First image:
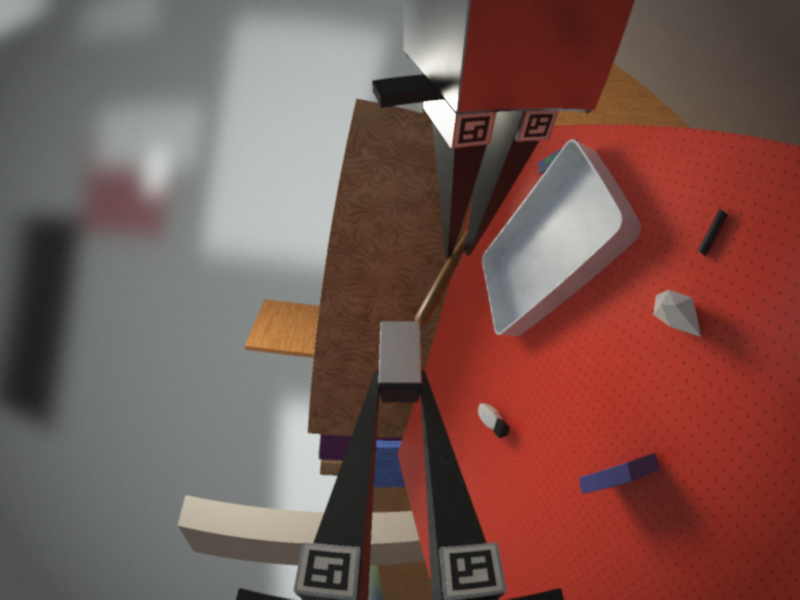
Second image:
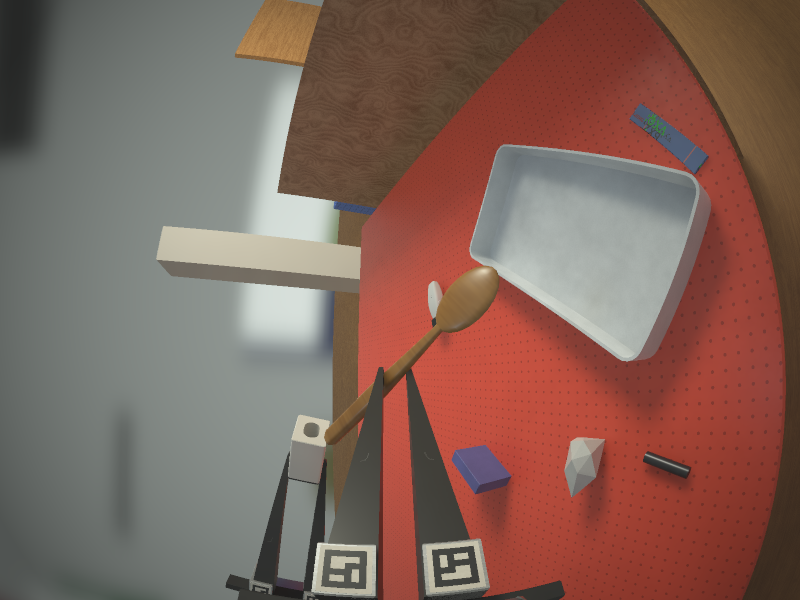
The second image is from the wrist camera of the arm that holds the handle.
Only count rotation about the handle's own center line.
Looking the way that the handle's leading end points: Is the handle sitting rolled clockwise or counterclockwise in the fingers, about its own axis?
Counterclockwise
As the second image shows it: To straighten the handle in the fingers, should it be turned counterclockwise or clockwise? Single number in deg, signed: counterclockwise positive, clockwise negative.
-34
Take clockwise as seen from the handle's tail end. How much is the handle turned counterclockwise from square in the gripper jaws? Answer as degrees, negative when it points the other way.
34
